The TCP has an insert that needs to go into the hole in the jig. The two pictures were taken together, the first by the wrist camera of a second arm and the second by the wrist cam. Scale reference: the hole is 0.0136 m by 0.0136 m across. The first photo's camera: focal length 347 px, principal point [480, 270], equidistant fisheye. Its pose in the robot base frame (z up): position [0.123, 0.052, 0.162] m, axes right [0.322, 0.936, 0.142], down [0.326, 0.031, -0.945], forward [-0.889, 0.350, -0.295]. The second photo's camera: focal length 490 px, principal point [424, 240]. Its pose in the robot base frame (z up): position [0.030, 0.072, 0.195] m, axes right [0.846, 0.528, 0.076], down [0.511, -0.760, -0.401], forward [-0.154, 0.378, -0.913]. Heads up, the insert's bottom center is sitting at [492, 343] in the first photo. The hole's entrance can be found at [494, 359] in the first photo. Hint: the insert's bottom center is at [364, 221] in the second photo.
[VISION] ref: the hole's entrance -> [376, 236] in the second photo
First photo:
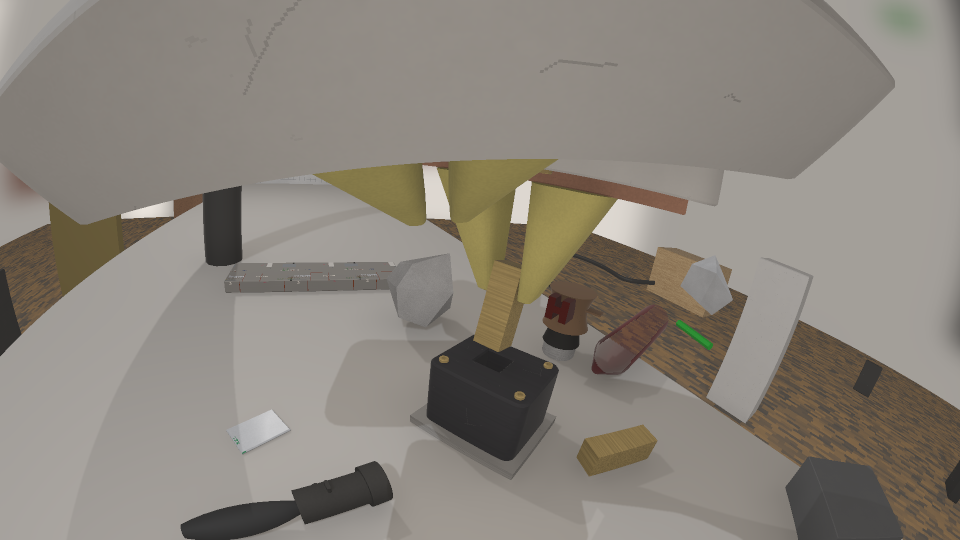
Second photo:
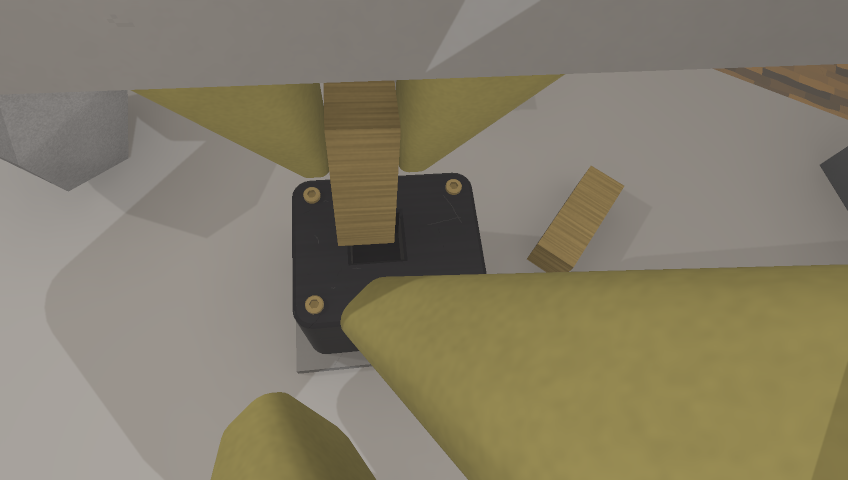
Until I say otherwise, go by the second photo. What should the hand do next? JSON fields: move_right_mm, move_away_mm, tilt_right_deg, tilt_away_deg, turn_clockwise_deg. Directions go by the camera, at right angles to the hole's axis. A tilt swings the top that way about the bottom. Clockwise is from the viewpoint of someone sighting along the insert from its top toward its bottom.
{"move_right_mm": 2.7, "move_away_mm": -0.6, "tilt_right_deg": -1, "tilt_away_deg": -9, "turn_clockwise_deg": 0}
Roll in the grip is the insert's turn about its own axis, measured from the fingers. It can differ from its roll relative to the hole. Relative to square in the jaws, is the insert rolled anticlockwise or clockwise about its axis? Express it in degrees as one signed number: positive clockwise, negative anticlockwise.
-0.2
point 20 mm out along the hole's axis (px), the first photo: [501, 321]
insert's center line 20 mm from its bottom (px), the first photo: [504, 302]
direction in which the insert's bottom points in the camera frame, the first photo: [-0.25, 0.95, 0.17]
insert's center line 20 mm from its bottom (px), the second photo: [363, 167]
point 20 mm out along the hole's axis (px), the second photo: [374, 199]
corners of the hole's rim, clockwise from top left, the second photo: [348, 214], [399, 211], [404, 258], [351, 262]
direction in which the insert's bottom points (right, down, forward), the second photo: [-0.08, 0.54, 0.83]
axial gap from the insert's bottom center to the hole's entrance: 7.7 mm
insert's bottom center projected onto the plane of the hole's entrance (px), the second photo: [365, 234]
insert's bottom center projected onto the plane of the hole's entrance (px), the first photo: [490, 357]
